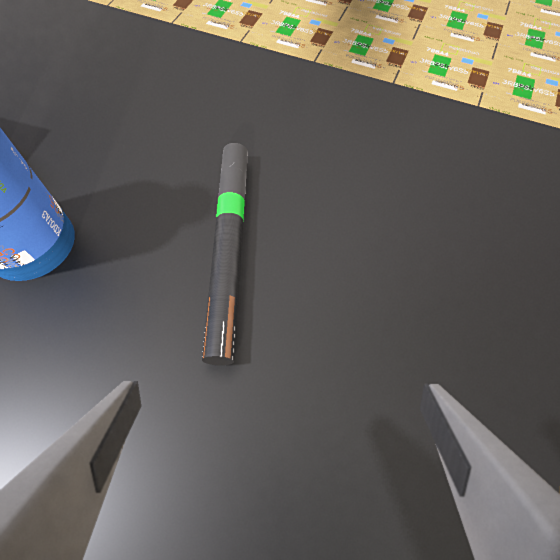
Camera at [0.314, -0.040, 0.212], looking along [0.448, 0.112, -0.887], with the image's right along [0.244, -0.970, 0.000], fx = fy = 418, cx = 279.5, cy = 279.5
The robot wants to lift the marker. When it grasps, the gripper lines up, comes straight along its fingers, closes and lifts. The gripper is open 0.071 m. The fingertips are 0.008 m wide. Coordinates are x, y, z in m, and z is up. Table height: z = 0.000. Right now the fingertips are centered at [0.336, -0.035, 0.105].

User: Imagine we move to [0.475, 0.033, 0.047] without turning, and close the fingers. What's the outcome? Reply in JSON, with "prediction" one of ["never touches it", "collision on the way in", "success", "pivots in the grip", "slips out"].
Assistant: {"prediction": "never touches it"}

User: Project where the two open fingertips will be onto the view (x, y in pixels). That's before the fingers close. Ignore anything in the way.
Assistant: [156, 136] and [287, 137]

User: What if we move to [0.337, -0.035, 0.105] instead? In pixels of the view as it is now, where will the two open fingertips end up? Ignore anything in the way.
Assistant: [140, 391] and [421, 393]

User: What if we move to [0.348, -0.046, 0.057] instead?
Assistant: [221, 396] and [416, 398]

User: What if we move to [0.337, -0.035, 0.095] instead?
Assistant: [151, 399] and [410, 402]

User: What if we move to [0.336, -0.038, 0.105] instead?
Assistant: [152, 396] and [435, 399]

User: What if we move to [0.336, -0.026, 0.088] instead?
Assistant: [129, 399] and [373, 401]

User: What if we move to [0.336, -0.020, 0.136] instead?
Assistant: [16, 337] and [389, 340]
